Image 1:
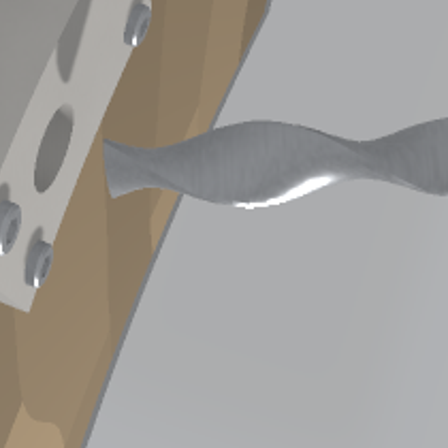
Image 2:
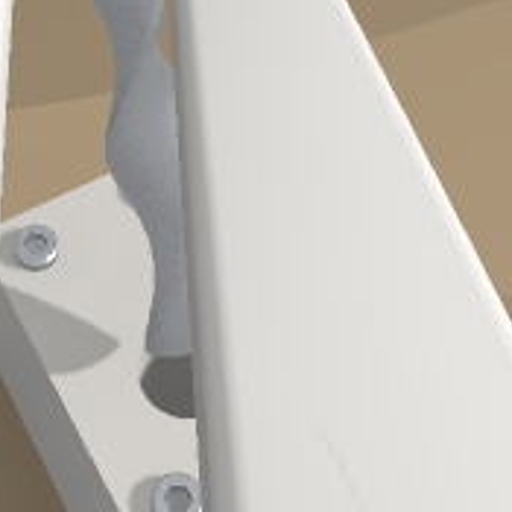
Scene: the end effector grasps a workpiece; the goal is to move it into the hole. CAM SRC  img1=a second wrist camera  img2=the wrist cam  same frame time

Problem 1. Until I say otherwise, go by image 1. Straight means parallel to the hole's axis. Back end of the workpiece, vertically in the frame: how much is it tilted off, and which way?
20.9°, up
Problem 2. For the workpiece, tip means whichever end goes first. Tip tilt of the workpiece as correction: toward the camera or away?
As correction, the tip should be tilted 5.4° away from the camera.
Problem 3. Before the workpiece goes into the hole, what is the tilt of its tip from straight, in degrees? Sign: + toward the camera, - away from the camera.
+5.4°
